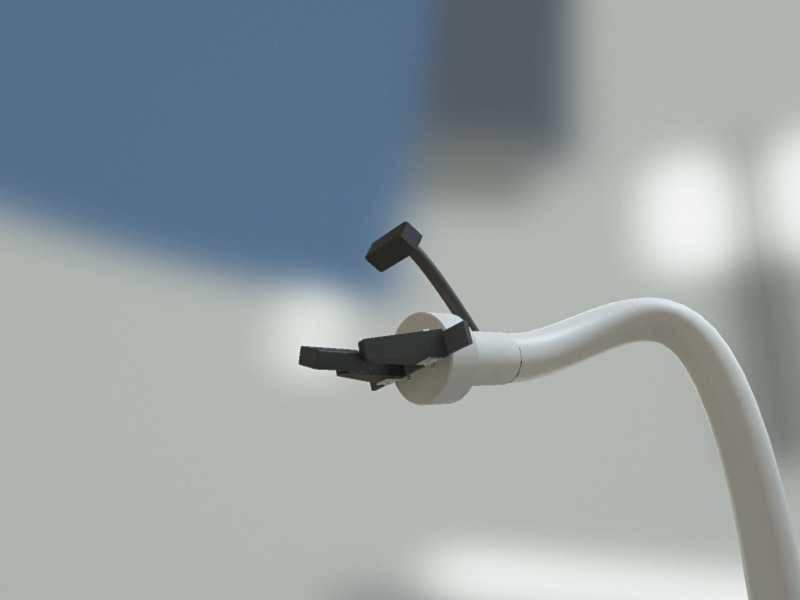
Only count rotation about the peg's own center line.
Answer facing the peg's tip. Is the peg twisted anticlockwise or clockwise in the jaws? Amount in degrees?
Clockwise, 26.8 degrees
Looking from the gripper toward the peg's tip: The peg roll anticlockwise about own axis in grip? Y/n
Yes
